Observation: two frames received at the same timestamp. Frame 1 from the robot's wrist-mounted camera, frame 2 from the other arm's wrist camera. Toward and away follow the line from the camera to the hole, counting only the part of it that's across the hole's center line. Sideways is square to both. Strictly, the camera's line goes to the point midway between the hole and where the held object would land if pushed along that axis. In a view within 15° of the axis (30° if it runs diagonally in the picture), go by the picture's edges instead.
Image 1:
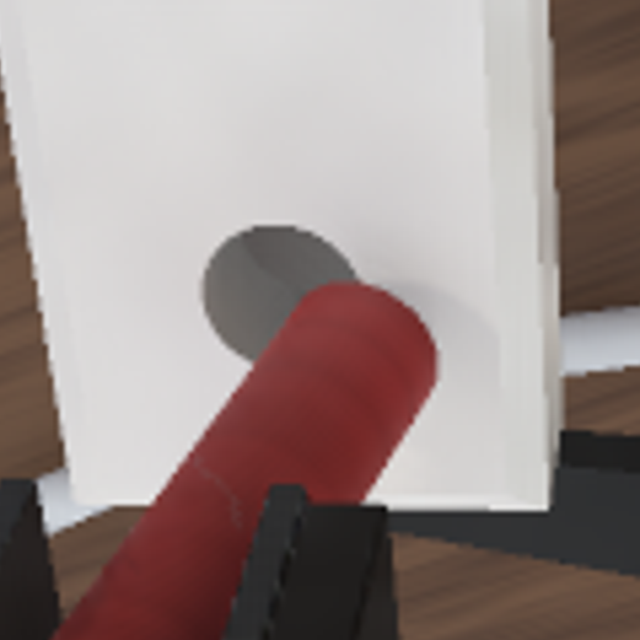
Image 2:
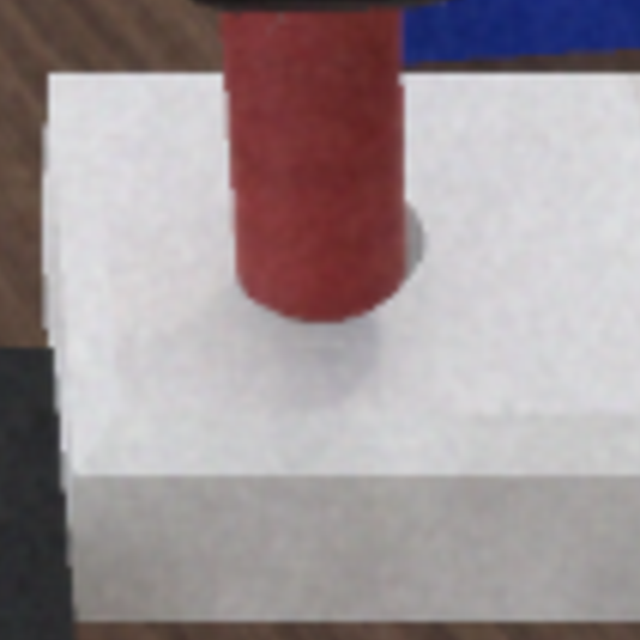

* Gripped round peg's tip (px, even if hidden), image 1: [371, 339]
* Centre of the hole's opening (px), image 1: [283, 300]
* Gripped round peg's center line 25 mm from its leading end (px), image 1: [201, 589]
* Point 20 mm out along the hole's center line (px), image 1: [222, 460]
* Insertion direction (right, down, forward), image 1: [0.00, -0.57, 0.82]
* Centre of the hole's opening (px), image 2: [339, 233]
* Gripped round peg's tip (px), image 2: [322, 285]
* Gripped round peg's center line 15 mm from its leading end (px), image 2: [311, 52]
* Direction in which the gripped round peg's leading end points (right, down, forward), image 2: [0.12, 0.85, 0.51]
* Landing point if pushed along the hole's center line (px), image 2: [319, 305]
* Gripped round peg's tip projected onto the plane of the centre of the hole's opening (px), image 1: [375, 327]

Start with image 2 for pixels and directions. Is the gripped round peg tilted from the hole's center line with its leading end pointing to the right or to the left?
Right

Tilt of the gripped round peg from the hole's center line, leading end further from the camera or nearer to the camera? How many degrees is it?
Nearer, 12°

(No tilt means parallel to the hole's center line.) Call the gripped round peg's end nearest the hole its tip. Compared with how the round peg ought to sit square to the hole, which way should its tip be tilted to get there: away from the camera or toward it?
Away from the camera

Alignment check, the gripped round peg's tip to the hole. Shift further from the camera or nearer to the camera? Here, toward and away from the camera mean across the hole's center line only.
Further

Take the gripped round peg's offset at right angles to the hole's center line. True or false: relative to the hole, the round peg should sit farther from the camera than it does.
True

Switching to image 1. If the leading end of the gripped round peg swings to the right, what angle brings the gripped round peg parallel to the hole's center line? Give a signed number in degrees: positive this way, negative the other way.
-10

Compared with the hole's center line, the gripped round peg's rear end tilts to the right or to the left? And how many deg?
Left, 10°
